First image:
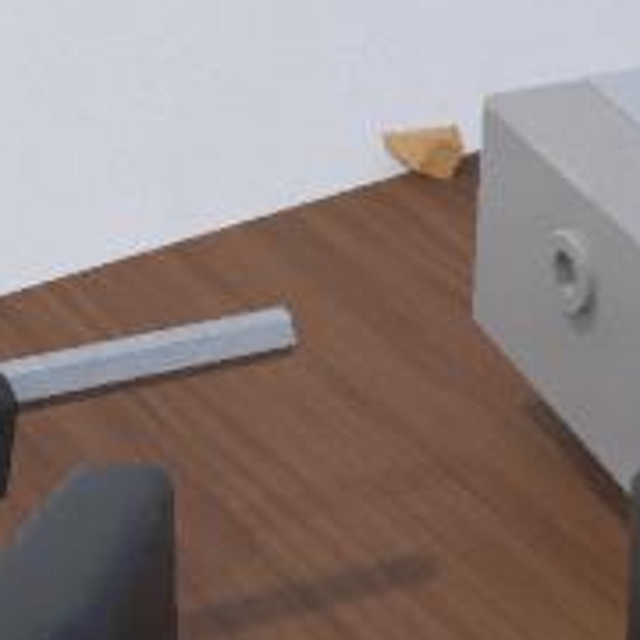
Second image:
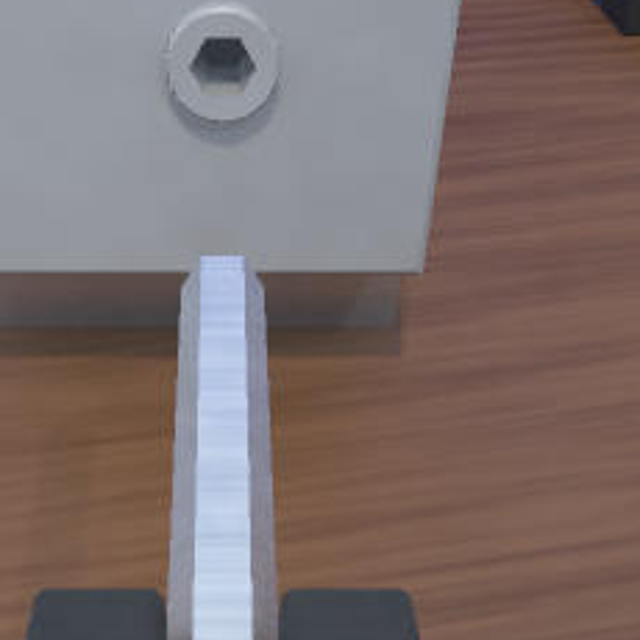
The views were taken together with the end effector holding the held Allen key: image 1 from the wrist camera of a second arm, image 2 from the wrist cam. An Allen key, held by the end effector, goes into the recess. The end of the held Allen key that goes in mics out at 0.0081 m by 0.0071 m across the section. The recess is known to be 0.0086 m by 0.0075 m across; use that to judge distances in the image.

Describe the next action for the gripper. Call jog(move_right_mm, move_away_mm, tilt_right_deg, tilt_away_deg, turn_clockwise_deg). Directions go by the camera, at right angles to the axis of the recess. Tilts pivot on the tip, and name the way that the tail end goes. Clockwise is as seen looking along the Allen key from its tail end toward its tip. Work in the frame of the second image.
jog(0.0, -0.1, 0, 0, 0)
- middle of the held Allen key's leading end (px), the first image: [289, 331]
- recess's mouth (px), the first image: [564, 274]
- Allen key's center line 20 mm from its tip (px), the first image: [170, 355]
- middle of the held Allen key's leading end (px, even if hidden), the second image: [222, 284]
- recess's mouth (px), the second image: [222, 68]
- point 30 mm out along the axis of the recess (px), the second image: [222, 184]
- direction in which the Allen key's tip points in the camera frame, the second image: [0.00, -0.73, 0.69]
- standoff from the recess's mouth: 50 mm
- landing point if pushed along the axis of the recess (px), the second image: [222, 68]
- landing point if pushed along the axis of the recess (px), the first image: [564, 274]
